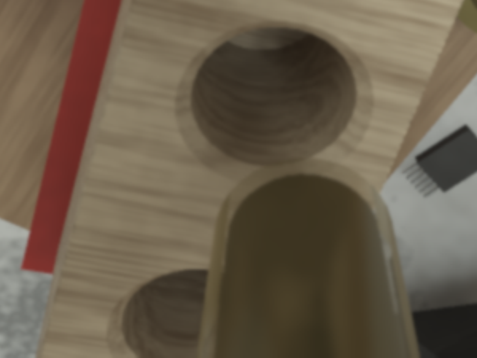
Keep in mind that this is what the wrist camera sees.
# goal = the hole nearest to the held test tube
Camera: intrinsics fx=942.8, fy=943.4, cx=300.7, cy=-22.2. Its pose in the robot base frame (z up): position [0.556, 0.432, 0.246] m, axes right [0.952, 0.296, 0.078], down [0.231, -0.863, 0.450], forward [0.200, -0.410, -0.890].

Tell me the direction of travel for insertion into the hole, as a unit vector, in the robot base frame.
[0.00, 0.00, -1.00]
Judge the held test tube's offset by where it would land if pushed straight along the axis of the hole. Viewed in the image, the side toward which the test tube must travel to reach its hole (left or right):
Left
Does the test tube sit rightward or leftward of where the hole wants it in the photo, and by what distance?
Rightward, 1.9 mm
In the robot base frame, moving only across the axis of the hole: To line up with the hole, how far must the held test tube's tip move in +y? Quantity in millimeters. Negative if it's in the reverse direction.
5.8
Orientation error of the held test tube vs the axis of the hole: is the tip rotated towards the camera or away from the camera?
Away
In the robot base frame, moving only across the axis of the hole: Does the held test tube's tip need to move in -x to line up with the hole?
Yes
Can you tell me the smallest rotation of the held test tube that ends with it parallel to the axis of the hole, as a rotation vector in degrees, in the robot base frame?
[9, 6, 0]
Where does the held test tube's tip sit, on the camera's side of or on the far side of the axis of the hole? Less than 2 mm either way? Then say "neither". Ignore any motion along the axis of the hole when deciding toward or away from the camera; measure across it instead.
Far side
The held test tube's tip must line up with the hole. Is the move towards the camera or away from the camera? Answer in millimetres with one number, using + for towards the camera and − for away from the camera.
7.0
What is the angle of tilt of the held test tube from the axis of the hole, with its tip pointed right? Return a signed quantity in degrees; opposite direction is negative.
3
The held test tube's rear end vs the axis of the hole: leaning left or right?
Left
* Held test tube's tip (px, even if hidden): (303, 234)
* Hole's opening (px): (275, 107)
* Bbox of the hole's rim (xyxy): [191, 35, 358, 174]
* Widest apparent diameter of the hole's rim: 168 px
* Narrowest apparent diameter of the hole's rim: 139 px
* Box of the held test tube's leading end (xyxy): [224, 162, 383, 303]
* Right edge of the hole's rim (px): (358, 98)
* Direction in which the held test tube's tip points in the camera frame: [-0.02, -0.29, 0.96]
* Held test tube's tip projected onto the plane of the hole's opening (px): (293, 148)
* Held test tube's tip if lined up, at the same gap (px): (282, 190)
